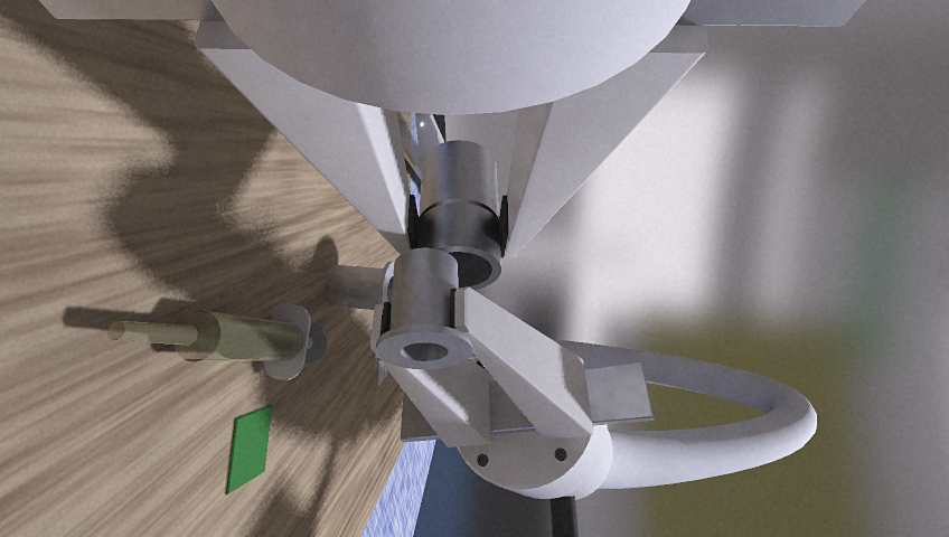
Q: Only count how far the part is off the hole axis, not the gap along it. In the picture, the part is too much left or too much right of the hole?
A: Too much left

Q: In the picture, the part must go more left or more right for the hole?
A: More right

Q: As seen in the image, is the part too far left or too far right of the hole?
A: Too far left

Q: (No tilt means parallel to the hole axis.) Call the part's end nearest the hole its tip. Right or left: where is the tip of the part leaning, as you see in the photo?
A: left

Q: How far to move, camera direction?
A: 3.1 mm away from the camera.

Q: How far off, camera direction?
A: 3.1 mm too close to the camera.

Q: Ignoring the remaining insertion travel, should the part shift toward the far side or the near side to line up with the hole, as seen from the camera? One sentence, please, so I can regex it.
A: It should shift toward the far side.
